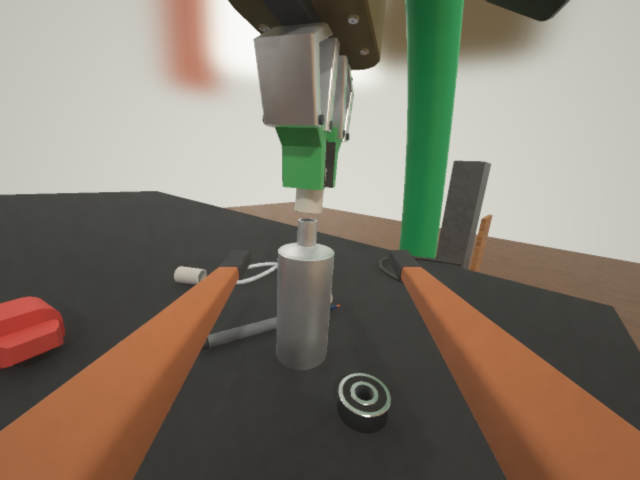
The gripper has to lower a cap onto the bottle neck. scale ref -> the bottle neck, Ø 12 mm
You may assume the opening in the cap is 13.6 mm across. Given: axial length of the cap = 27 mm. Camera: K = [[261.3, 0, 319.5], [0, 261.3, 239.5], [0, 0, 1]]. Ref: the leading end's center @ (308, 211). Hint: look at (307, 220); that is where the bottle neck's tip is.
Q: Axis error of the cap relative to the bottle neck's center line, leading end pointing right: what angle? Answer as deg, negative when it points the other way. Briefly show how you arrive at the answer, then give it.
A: Leading end at (308, 211)
10 mm back along its center line: (309, 195)
If it were straight, that would be at (308, 195)
The difference has a component of 0.9 px right
At about 1.62 px/mm, that's 0.9 / 1.62 = 0.6 mm
Its rear end leans asin(0.6 / 10) = 3° that way, so its leading end points left
Answer: -3
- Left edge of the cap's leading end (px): (294, 210)
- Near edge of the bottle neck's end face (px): (307, 221)
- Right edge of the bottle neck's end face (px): (317, 220)
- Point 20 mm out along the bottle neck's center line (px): (309, 187)
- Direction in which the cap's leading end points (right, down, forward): [-0.11, 0.97, 0.23]
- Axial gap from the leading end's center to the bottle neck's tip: 5.0 mm
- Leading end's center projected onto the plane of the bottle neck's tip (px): (307, 219)
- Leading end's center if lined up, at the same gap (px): (308, 212)
